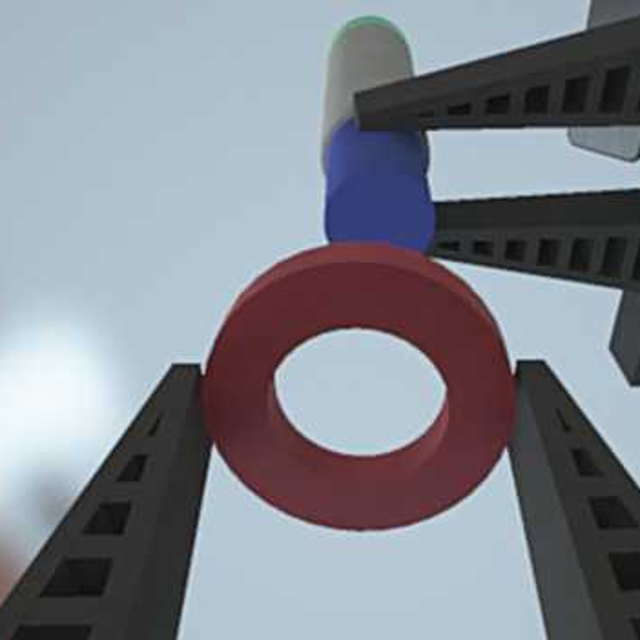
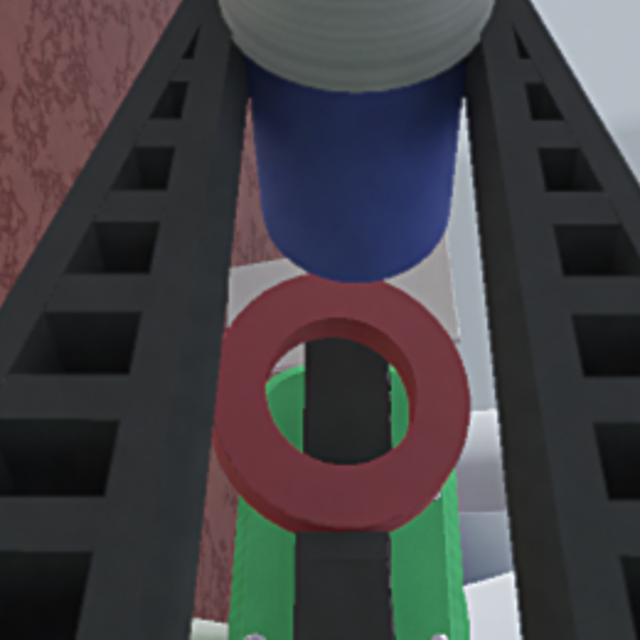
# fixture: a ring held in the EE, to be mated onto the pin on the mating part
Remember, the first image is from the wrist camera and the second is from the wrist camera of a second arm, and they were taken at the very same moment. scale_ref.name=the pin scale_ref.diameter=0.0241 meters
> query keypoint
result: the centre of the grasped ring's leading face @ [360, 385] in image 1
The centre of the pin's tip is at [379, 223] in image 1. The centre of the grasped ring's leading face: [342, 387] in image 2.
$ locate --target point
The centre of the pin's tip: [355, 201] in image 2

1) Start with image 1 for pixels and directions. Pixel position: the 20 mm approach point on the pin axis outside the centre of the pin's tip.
[381, 269]

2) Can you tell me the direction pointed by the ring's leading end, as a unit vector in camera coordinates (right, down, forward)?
[0.05, -0.55, 0.84]

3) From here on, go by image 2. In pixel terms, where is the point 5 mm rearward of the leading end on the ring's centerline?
[338, 399]

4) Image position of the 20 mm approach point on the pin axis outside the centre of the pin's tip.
[355, 286]

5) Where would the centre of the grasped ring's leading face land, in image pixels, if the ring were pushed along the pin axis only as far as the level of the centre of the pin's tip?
[338, 172]

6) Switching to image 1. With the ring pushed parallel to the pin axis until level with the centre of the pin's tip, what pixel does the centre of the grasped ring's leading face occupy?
[357, 213]

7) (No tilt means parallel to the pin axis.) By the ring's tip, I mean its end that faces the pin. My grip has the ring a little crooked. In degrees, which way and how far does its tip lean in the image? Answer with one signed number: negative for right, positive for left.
-3°

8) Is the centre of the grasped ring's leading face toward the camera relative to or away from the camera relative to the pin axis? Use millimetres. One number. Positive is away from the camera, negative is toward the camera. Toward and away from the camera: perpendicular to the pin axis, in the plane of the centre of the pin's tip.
-2.5

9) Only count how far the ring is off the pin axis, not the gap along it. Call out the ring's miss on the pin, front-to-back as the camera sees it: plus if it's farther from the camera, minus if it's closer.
-2.5 mm

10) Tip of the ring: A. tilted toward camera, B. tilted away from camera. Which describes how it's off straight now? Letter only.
B

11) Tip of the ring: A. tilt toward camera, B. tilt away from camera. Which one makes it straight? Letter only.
A

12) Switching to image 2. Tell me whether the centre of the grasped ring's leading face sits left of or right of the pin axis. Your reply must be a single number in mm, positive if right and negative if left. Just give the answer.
-2.2
